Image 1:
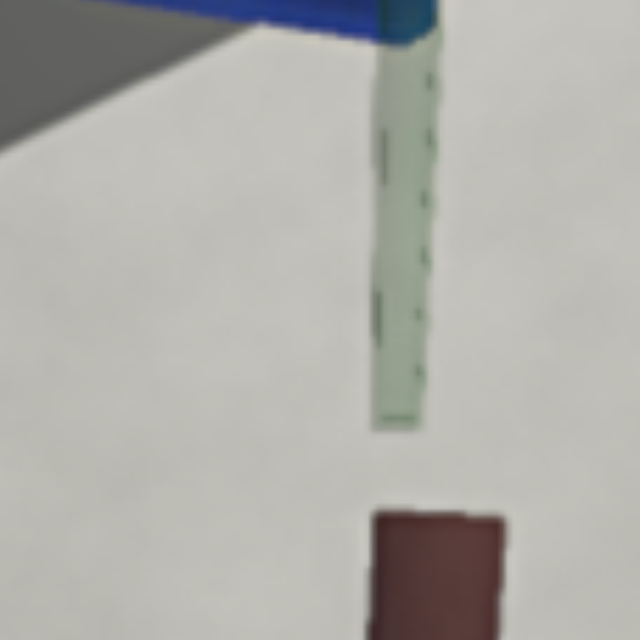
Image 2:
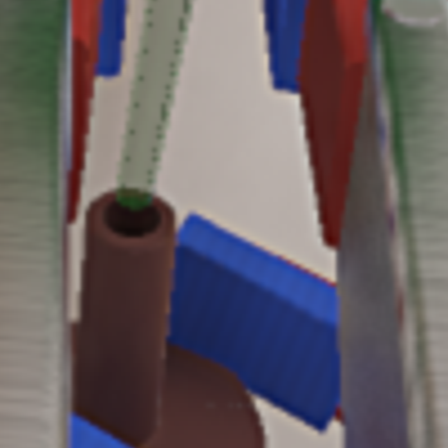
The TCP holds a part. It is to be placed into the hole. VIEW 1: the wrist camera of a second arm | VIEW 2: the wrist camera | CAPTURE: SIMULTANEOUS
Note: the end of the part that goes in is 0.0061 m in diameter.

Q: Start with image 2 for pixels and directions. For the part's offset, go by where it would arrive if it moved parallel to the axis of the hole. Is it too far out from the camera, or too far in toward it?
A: Too far in toward the camera, 5 mm.
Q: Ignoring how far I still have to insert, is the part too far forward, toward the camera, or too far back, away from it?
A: It's too far forward.
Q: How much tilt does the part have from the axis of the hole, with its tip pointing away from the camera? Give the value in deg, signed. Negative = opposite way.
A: 3
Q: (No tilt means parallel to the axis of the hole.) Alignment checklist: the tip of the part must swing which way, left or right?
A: right
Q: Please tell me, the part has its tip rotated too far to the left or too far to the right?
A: Too far to the left.
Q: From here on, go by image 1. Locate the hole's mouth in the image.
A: (440, 512)
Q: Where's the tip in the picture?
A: (396, 428)
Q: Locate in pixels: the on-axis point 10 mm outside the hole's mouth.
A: (446, 402)
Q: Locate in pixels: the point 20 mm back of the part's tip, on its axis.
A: (403, 197)
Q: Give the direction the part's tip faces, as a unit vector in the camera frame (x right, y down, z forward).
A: [-0.03, 0.98, 0.22]
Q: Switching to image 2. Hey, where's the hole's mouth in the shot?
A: (131, 216)
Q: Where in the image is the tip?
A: (133, 194)
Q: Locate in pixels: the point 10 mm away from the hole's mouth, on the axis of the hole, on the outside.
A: (136, 153)
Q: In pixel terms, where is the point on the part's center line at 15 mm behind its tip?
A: (151, 99)
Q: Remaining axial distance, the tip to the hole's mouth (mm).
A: 7 mm
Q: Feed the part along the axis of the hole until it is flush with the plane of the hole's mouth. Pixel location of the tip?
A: (129, 241)
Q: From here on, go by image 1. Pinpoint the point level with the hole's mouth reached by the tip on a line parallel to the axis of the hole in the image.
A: (391, 510)
